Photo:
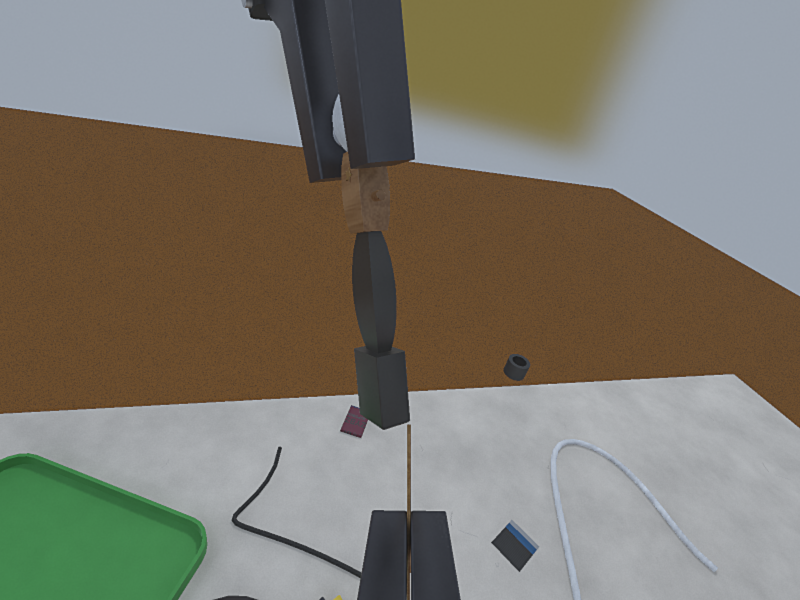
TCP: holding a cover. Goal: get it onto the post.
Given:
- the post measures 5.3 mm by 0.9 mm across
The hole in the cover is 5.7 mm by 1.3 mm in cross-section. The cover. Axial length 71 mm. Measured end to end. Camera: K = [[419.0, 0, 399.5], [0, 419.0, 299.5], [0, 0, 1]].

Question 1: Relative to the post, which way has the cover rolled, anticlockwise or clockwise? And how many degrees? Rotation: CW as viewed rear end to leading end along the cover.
anticlockwise, 33°

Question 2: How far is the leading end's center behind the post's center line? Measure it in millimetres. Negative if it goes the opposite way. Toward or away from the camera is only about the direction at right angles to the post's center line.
-0.5

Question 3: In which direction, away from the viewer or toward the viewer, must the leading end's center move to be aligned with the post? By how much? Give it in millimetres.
away, 0.5 mm

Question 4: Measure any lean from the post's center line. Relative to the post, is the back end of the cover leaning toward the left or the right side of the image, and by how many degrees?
Toward the left side, 4 degrees
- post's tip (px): (409, 429)
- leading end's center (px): (384, 418)
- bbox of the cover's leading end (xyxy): [359, 406, 411, 431]
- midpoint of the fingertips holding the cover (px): (356, 172)
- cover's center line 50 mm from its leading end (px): (365, 192)
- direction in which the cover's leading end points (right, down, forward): [0.08, 0.99, 0.12]
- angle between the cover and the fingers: 7°
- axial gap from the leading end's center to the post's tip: 2.8 mm
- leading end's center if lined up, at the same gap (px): (409, 417)
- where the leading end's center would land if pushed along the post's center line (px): (384, 430)
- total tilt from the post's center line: 4°
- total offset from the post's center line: 5.6 mm
